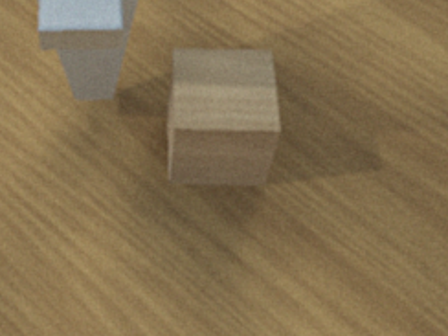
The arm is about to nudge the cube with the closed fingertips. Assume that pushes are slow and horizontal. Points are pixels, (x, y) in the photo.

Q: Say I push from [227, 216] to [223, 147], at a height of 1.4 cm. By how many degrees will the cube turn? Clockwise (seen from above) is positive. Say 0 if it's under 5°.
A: 0

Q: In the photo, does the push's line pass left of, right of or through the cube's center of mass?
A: Through it

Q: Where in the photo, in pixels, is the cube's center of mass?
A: [219, 117]

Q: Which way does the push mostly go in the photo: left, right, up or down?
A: up
